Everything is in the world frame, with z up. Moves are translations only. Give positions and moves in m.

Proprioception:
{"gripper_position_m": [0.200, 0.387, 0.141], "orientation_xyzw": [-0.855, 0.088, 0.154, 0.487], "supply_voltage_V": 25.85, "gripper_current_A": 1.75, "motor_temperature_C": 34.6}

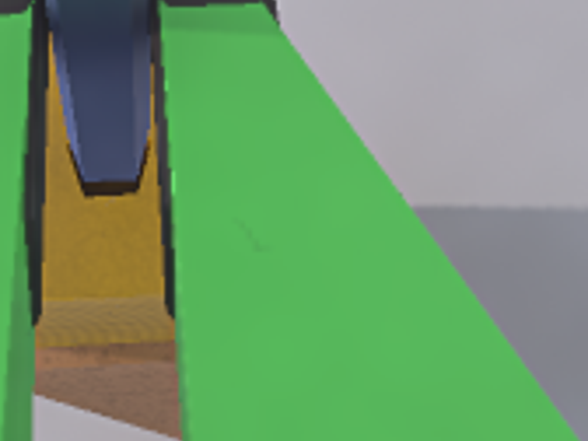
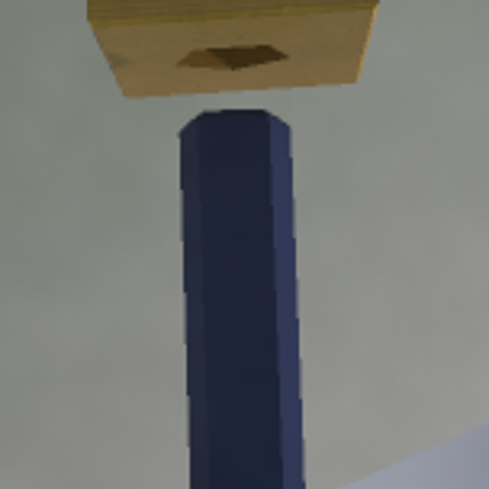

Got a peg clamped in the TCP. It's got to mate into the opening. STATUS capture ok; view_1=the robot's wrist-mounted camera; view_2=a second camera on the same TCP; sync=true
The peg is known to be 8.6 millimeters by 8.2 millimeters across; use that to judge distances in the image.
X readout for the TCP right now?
0.200
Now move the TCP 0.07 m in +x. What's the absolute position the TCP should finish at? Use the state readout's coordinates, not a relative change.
[0.270, 0.387, 0.141]
